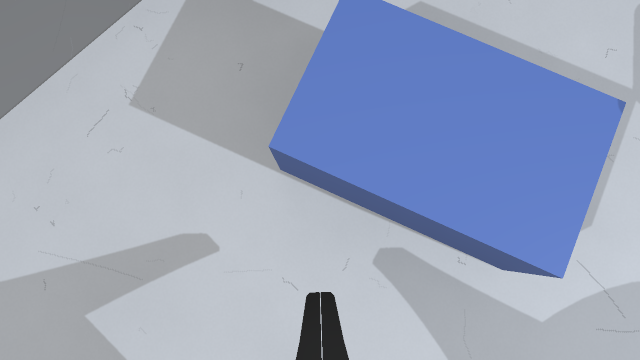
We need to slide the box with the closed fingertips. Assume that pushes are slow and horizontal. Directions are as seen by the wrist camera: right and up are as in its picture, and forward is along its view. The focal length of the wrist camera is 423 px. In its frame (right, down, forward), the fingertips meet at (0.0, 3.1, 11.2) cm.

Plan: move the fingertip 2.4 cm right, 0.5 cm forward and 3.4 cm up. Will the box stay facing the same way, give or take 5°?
Yes.
